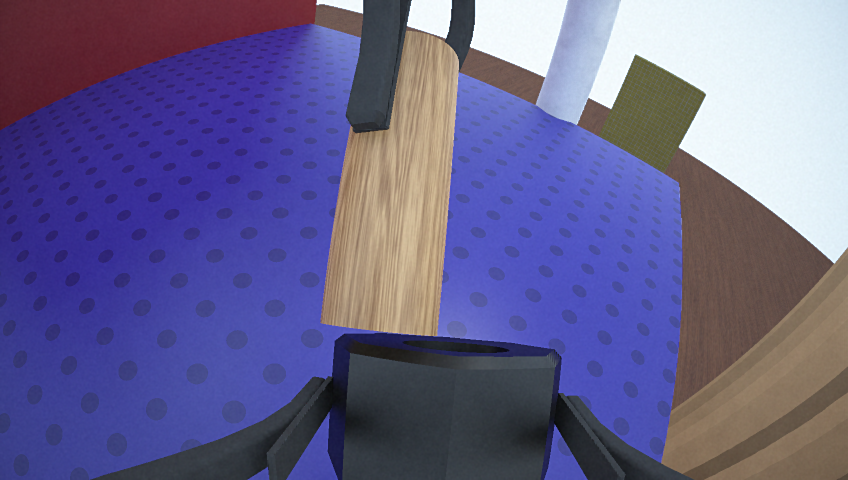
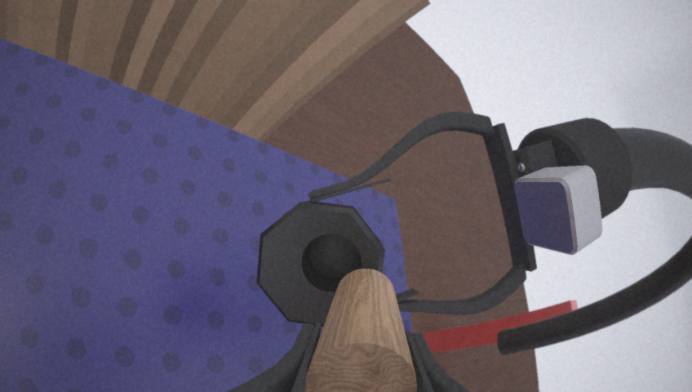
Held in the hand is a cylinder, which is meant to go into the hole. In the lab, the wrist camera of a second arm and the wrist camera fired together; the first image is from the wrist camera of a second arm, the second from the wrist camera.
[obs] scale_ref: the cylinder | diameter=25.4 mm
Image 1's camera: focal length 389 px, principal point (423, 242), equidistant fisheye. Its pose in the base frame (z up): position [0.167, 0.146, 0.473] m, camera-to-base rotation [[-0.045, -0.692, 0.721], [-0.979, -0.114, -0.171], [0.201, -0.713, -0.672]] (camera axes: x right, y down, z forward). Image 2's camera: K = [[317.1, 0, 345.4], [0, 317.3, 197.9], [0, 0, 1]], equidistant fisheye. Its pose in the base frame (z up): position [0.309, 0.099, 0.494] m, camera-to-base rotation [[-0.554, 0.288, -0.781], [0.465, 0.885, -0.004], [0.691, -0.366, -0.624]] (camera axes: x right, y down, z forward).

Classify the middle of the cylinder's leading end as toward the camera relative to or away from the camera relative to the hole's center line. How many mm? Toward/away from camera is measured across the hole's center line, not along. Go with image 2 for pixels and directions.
Away, 13 mm
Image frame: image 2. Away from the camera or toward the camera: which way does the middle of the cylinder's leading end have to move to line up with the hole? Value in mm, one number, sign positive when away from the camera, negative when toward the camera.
-13
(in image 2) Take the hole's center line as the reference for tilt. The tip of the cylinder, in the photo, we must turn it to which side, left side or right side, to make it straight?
left
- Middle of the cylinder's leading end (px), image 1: (378, 329)
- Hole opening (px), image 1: (455, 346)
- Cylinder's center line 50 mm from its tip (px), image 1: (403, 122)
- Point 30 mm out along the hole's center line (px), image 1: (465, 224)
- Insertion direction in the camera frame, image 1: [-0.08, 0.98, -0.17]
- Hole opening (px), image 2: (331, 263)
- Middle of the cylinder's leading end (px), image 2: (365, 296)
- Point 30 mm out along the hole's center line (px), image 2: (324, 282)
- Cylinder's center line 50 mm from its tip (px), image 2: (362, 351)
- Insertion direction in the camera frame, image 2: [0.03, -0.01, 1.00]
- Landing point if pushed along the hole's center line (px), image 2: (365, 294)
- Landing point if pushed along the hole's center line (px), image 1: (377, 343)
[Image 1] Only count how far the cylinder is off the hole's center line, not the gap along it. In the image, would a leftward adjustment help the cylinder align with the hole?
No
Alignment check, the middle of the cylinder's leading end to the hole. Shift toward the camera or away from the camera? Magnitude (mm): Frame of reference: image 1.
Away, 10 mm
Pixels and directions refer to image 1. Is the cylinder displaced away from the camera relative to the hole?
No
